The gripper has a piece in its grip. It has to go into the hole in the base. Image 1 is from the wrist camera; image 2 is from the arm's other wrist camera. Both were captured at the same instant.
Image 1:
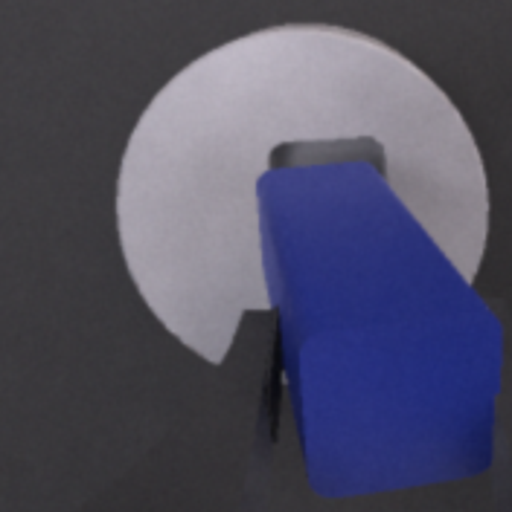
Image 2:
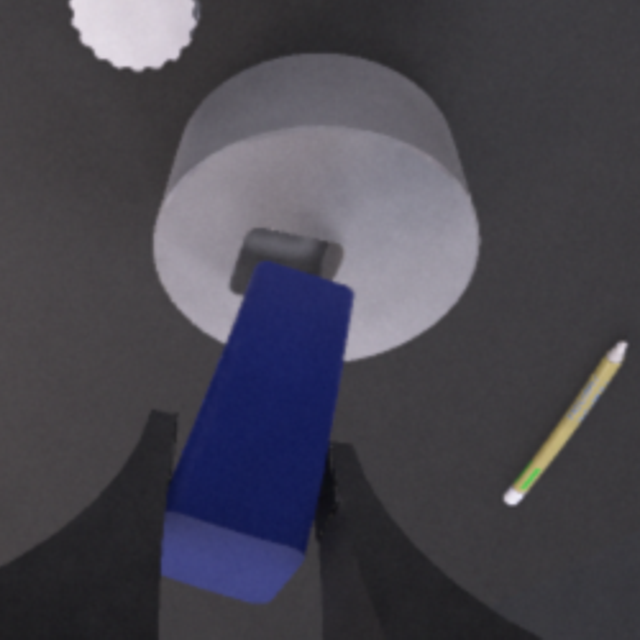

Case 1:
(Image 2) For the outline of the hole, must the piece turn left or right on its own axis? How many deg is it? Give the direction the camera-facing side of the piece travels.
left, 1°
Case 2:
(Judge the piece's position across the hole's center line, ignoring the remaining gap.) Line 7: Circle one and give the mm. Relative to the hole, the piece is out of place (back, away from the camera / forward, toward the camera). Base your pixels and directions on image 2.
Forward, toward the camera, 1.1 mm
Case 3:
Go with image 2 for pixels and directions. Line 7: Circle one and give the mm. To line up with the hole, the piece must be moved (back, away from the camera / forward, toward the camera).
Back, away from the camera, 1.1 mm
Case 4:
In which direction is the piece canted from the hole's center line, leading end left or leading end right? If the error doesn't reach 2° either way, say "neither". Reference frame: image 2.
right
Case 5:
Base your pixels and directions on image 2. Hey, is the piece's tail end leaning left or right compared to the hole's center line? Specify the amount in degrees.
left, 8°
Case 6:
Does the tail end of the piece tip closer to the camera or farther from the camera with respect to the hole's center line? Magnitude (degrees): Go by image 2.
closer, 6°
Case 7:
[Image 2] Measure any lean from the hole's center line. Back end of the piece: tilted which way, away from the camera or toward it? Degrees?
Toward the camera, 6°
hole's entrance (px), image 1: [329, 196]
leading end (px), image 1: [319, 223]
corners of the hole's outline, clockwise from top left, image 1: [267, 144], [383, 136], [390, 247], [276, 254]
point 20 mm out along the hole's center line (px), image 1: [328, 220]
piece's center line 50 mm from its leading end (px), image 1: [366, 327]
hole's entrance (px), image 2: [285, 271]
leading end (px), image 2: [293, 309]
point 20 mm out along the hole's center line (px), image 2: [282, 325]
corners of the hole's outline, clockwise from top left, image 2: [250, 225], [348, 246], [318, 312], [226, 293]
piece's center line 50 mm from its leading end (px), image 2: [248, 463]
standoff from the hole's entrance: 15.4 mm
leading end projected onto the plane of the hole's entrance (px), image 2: [294, 268]
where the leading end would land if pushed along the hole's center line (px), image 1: [321, 204]
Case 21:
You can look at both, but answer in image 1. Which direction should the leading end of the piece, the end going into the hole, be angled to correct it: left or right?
right
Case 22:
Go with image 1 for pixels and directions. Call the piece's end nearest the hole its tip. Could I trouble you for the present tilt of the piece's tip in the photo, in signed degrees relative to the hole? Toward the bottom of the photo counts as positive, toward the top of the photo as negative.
-3°
